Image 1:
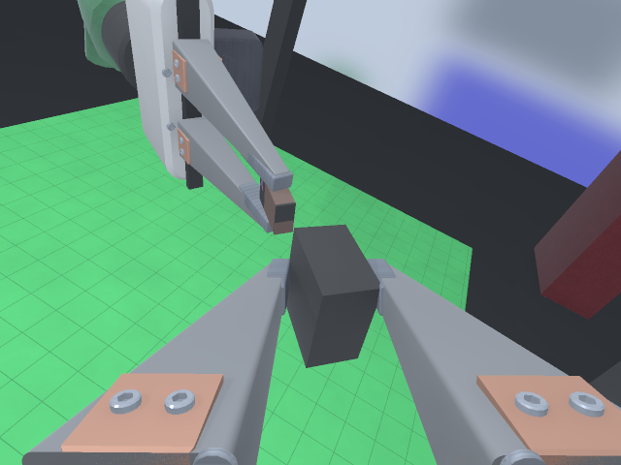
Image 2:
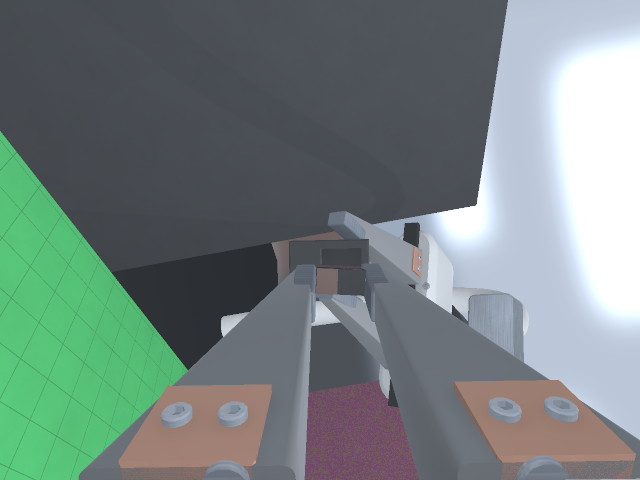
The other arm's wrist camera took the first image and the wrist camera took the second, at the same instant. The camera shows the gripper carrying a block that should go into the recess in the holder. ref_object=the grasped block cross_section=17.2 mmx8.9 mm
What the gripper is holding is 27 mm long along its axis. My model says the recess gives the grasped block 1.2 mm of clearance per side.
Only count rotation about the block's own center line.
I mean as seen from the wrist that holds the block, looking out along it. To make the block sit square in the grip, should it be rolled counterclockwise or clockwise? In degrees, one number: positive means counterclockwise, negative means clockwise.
4

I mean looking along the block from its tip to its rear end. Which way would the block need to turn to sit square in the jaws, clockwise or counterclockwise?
clockwise

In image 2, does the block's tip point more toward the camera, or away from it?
away
